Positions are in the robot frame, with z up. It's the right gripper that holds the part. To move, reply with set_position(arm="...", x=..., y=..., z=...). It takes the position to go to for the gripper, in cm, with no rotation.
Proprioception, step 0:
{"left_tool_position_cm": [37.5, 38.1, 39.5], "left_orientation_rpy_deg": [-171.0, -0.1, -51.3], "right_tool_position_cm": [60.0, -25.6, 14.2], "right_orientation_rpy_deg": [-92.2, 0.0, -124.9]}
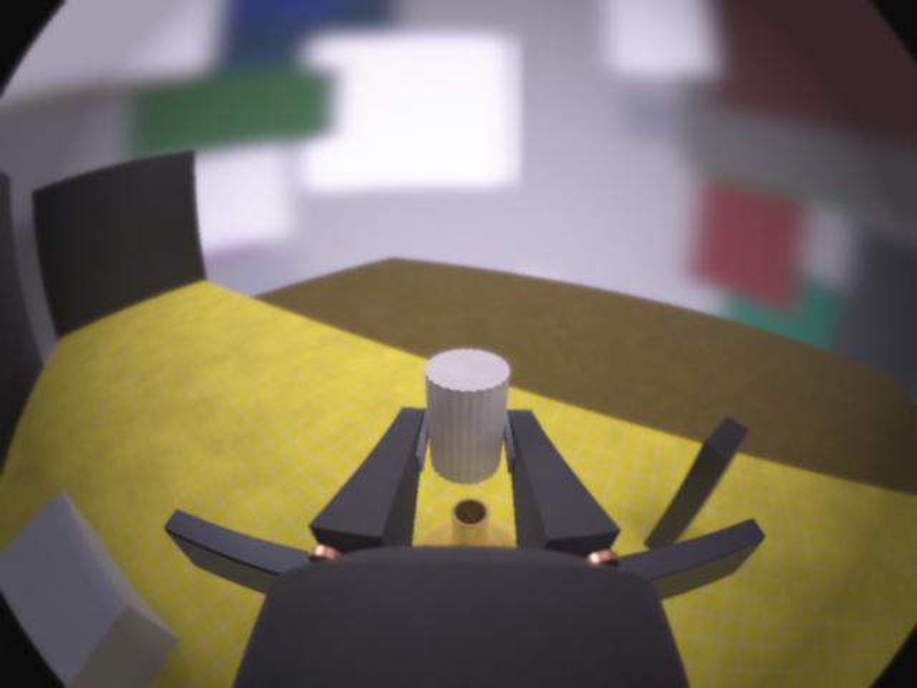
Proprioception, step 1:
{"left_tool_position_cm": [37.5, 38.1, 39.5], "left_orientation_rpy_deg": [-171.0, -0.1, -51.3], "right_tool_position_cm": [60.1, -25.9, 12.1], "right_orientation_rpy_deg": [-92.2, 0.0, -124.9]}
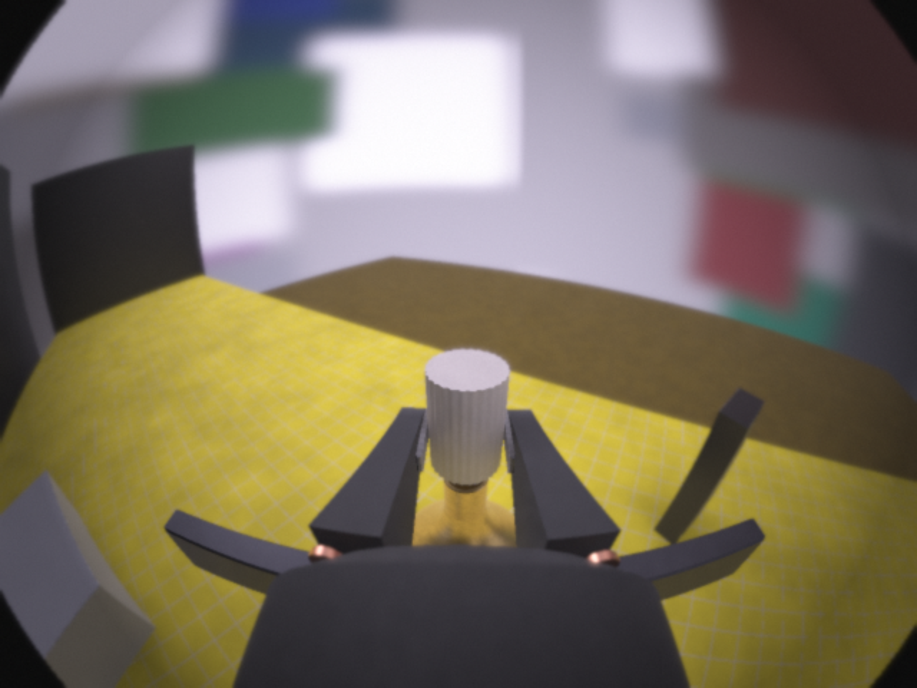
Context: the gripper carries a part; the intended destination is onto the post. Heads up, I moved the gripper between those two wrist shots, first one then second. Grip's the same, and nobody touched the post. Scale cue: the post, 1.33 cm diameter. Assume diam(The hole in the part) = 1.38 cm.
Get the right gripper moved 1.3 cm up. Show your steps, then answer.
Now at [60.1, -25.9, 12.1]
Move by [0.0, 0.0, 1.3]
x: 60.1 + 0.0 = 60.1
y: -25.9 + 0.0 = -25.9
z: 12.1 + 1.3 = 13.4
=> set_position(arm="right", x=60.1, y=-25.9, z=13.4)
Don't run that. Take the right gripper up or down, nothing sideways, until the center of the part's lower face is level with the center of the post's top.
set_position(arm="right", x=60.1, y=-25.9, z=11.4)
